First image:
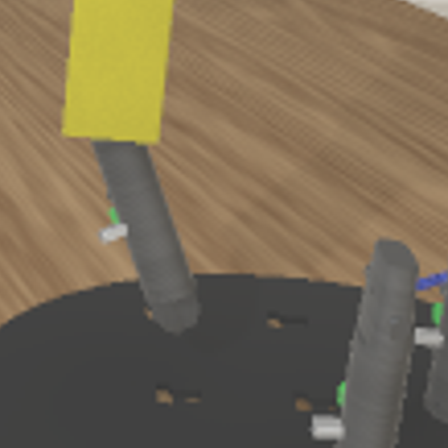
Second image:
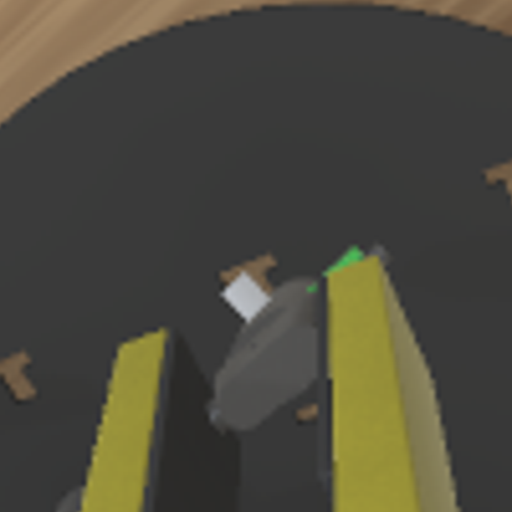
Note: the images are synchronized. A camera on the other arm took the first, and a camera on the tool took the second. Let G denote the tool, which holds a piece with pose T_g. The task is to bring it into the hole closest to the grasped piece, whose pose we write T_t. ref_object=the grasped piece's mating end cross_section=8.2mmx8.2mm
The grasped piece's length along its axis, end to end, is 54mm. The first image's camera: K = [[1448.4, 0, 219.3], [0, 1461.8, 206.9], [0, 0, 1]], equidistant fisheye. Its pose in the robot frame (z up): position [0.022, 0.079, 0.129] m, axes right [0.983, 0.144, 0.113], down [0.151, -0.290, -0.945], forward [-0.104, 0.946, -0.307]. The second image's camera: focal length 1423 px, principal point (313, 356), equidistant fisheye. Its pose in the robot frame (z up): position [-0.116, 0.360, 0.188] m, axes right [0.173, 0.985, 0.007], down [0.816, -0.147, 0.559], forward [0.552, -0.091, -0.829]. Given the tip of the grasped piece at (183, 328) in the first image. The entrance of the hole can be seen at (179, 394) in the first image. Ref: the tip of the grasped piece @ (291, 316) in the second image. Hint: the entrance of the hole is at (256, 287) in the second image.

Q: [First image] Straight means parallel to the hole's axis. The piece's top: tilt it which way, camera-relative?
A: Toward the camera.
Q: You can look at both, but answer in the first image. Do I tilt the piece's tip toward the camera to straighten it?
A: No.
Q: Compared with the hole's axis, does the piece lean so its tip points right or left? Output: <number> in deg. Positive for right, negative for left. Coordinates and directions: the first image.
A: 25
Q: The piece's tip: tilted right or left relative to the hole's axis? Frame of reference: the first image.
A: Right
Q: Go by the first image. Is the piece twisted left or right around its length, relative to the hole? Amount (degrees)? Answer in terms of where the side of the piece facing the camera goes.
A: Right, 18 deg
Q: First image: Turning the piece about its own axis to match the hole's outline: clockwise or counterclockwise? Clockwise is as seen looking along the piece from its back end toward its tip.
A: Clockwise
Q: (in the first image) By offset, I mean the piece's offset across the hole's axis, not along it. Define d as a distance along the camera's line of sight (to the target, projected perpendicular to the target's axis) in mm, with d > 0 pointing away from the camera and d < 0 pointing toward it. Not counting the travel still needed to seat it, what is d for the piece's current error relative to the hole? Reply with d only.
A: 5.7
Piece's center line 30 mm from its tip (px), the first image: (132, 184)
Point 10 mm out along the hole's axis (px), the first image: (184, 347)
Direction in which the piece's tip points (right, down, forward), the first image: [0.32, 0.93, 0.18]
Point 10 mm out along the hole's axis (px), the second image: (254, 324)
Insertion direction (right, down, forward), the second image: [-0.01, -0.56, 0.83]
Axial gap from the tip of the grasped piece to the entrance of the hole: 11.6 mm
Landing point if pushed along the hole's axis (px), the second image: (291, 274)
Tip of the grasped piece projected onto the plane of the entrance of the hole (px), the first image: (177, 381)
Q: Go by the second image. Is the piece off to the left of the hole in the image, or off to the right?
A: It's off to the right.
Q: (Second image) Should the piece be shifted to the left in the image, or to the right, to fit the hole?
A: It should be shifted to the left.
